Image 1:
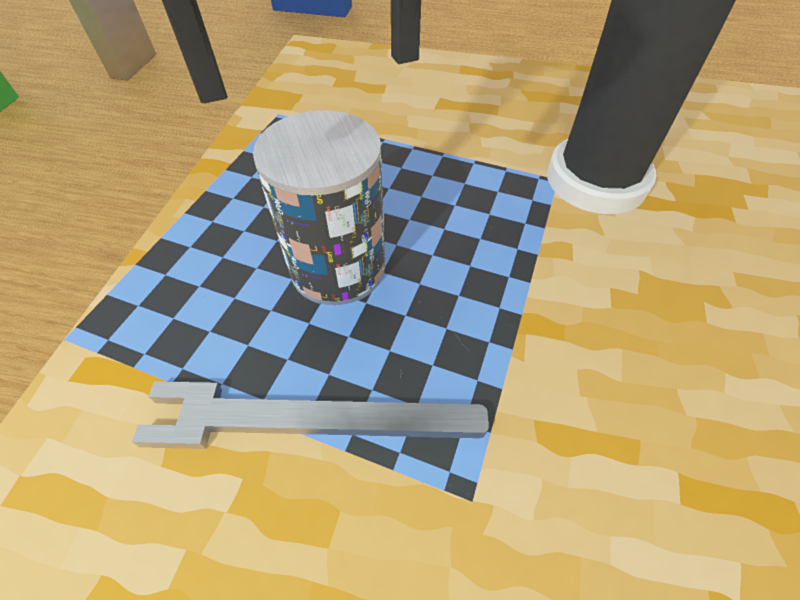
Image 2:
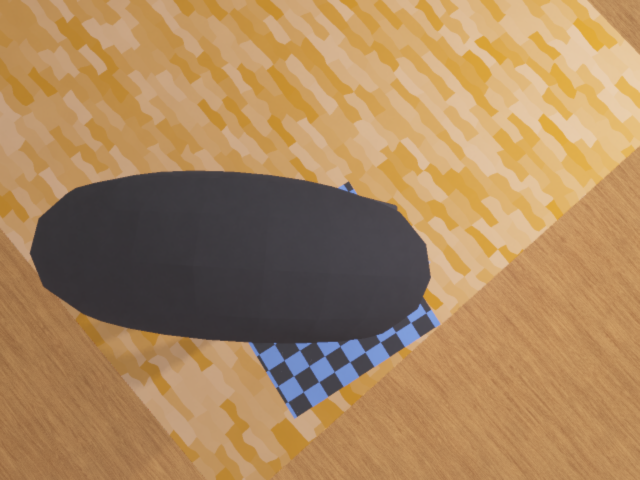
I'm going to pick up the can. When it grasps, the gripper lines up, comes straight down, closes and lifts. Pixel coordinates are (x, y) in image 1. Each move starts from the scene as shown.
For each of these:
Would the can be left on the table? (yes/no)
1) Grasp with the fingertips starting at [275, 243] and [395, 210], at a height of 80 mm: yes
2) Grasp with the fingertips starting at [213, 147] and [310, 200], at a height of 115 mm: yes
